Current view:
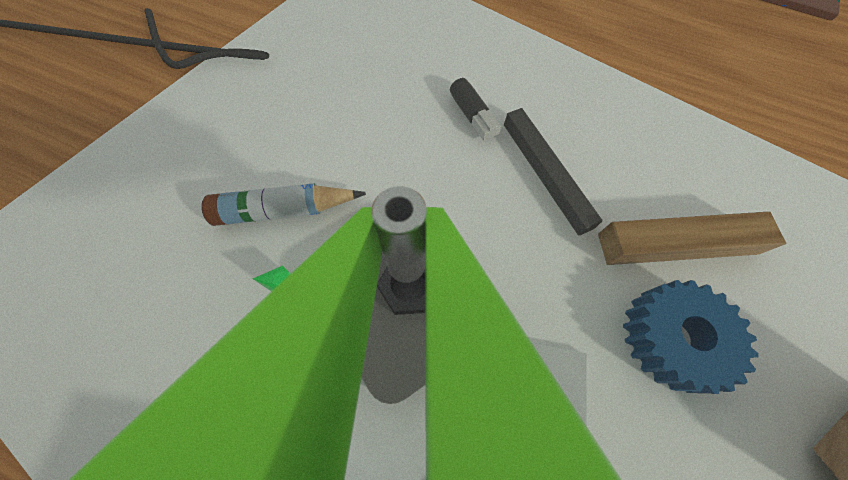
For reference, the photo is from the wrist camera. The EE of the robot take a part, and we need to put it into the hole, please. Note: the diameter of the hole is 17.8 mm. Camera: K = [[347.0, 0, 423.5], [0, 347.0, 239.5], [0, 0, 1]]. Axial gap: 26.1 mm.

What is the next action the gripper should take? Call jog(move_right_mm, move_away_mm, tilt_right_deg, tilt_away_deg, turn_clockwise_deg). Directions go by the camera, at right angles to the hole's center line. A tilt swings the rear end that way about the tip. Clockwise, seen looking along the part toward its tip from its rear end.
jog(0.1, -0.3, 0, 0, 0)
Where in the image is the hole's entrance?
(409, 282)
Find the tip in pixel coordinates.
(406, 264)
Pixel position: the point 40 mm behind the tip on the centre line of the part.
(400, 220)
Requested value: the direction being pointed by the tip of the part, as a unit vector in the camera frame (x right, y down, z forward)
[0.00, 0.38, 0.92]
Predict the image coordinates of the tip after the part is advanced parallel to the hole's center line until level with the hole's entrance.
(409, 282)
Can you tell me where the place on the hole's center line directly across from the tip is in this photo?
(406, 264)
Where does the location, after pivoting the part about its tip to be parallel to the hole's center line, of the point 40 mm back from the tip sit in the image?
(400, 220)
